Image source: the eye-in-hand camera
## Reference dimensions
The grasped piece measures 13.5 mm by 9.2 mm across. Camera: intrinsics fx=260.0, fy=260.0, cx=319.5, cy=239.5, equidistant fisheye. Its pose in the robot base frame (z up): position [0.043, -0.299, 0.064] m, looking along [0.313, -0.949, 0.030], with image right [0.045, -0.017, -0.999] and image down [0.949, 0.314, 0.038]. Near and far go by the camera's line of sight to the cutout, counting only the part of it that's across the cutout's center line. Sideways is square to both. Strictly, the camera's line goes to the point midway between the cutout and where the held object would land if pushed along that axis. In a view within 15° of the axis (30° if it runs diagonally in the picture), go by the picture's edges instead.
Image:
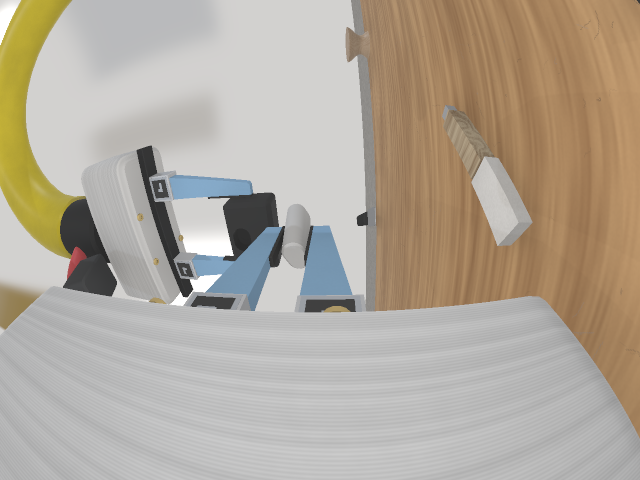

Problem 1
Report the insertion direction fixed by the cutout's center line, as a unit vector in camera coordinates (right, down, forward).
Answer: [0.01, -0.49, 0.87]

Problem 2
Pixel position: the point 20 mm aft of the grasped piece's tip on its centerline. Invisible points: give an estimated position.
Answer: [297, 235]

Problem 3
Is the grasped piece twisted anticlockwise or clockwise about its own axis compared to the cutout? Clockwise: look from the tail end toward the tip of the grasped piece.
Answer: anticlockwise

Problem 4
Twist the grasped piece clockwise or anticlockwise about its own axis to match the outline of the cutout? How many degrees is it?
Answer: 27.6° clockwise

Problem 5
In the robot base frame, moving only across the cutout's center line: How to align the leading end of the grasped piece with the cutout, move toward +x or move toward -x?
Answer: +x

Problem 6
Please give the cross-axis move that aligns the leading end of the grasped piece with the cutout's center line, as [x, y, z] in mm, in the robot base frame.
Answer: [15.0, -3.0, 33.8]

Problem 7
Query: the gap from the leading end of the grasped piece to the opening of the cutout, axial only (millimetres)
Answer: 3.5

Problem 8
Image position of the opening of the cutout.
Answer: [242, 239]

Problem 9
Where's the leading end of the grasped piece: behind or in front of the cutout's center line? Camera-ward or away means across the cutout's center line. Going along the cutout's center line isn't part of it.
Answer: in front

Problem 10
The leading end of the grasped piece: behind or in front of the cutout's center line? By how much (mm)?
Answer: 29.3 mm in front

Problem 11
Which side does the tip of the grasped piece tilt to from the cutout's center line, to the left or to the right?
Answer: left

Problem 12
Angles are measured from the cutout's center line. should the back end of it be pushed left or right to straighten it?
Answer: left

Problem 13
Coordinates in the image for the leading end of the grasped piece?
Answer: [298, 214]

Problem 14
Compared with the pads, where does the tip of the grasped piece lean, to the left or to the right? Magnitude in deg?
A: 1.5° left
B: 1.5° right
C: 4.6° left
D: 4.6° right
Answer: C

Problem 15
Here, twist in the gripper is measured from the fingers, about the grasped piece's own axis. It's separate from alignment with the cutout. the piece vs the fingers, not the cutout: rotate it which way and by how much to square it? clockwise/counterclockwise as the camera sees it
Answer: clockwise, 27.2°

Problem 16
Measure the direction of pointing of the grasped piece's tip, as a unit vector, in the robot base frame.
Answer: [-0.27, -0.96, 0.04]

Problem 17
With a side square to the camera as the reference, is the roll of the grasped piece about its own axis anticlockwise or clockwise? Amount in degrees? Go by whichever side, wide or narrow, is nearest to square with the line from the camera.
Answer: 35.9° anticlockwise

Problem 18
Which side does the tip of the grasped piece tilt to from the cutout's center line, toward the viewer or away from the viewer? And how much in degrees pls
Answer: 3.0° toward

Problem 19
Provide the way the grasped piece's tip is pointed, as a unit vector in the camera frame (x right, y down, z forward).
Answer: [-0.04, -0.56, 0.83]

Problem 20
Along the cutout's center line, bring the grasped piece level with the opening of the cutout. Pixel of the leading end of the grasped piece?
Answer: [299, 211]

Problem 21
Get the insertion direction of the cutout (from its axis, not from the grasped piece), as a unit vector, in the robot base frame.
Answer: [-0.19, -0.98, 0.00]

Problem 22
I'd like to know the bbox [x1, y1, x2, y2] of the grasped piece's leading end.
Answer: [289, 204, 308, 223]
